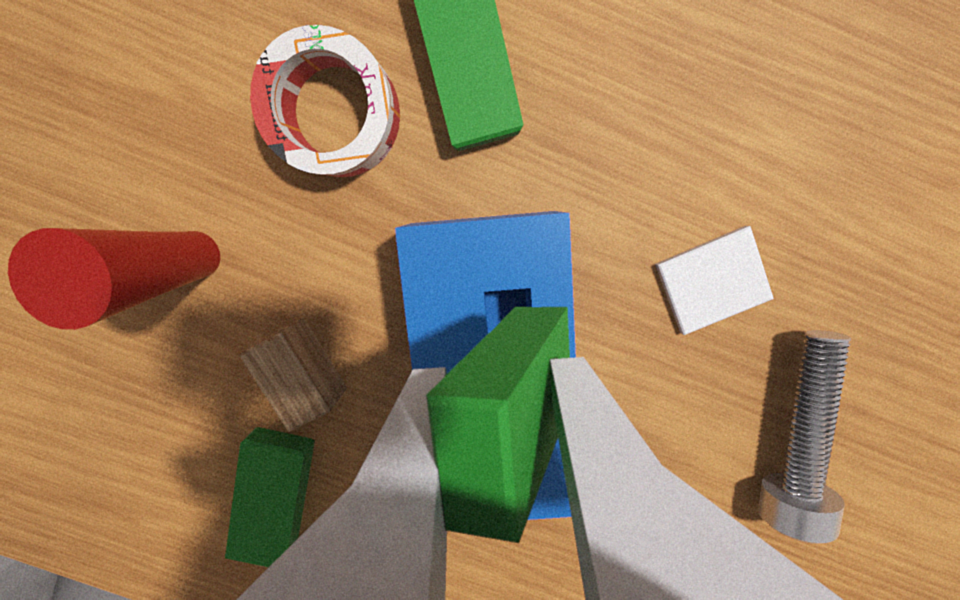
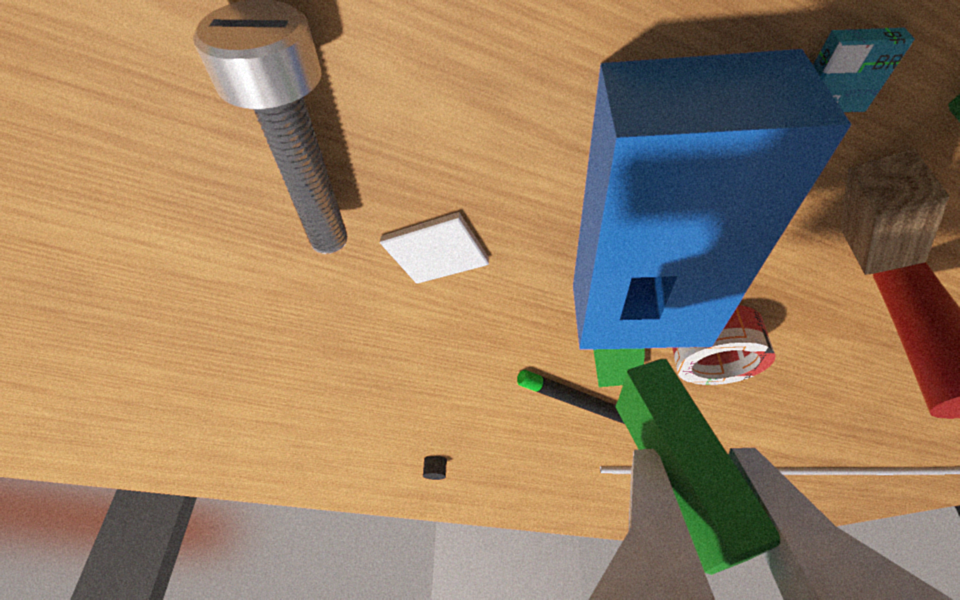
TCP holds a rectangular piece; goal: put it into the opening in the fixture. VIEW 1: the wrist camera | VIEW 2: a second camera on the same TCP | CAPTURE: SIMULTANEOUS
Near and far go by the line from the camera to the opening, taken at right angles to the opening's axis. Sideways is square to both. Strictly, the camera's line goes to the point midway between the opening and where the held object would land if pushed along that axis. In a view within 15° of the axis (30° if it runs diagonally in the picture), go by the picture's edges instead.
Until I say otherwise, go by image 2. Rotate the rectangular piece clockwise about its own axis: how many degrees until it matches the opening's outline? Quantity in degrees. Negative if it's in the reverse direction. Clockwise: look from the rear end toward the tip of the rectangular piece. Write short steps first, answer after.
Across its tip, its midline runs from (622,386) to (652,375)
Matched to the opening, that would run from (622,386) to (652,375)
So it's rolled about 0°
Answer: 0
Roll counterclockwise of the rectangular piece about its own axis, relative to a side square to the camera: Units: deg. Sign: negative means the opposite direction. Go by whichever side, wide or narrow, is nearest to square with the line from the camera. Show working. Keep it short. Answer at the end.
Across its tip, its midline runs from (622,386) to (652,375)
Square to the camera, that would run from (622,388) to (652,373)
So it's rolled about 22° clockwise
Answer: -22
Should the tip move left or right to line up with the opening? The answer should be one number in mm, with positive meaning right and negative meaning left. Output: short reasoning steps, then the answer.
Tip at (637,381), opening at (646,299)
Gap along the axis ≈ 26.1 mm
Pushed straight in, it lands at (624,303)
Its miss has a component of 22.8 px left
Scale that way ≈ 3.46 px/mm
Offset = 22.8 / 3.46 = 6.6 mm
Answer: 6.6
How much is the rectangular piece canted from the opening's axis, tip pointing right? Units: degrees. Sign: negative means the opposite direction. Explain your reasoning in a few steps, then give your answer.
Tip at (637,381)
30 mm back along its center line: (699,486)
If it were straight, that would be at (657,494)
The difference has a component of 42.9 px right
At about 4.42 px/mm, that's 42.9 / 4.42 = 9.7 mm
Its rear end leans asin(9.7 / 30) = 19° that way, so its tip points left
Answer: -19
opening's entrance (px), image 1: (510,330)
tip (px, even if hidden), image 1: (545,351)
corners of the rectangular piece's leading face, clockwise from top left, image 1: (521,310), (563,310), (567,392), (527,390)
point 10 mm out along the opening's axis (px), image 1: (512,340)
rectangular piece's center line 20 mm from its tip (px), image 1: (522,389)
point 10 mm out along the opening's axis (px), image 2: (652,327)
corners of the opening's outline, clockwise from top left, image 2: (631,277), (677,276), (659,319), (619,320)
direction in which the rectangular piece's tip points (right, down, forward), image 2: [-0.30, -0.76, 0.58]
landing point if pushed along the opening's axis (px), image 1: (533,322)
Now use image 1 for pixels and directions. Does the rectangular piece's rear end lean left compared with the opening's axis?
yes
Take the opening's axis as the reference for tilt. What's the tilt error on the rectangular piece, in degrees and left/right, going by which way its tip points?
19° right
